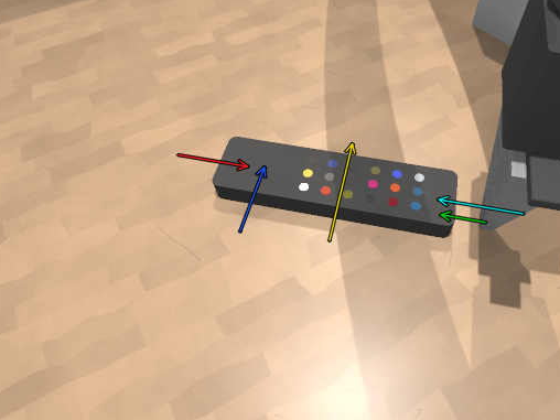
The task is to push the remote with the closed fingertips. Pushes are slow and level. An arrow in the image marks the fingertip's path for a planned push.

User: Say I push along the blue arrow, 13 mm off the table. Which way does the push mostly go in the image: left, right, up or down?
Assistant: up

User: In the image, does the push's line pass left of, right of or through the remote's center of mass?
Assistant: Left of it

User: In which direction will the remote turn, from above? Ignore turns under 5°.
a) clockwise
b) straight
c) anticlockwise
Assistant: a
